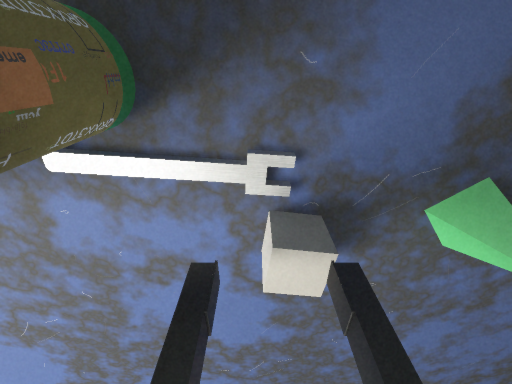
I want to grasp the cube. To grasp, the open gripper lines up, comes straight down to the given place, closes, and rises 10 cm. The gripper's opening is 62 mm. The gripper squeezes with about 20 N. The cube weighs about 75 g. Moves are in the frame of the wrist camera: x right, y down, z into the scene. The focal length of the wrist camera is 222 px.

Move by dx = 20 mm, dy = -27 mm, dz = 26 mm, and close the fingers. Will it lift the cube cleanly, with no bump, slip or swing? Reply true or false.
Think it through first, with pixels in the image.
Open fingertips: (254, 218) and (345, 218)
Their height above the table: 27 mm
Way in: clear.
Between the pads: nothing. They close 2 mm to the side of it.
Answer: false

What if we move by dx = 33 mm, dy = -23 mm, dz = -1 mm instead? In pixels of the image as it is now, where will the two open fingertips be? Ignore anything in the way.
(276, 230) and (387, 230)

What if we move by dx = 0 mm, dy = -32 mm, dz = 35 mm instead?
(227, 209) and (312, 209)

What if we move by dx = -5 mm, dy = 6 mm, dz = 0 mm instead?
(209, 283) and (319, 283)

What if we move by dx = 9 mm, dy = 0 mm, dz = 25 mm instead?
(237, 258) and (329, 258)
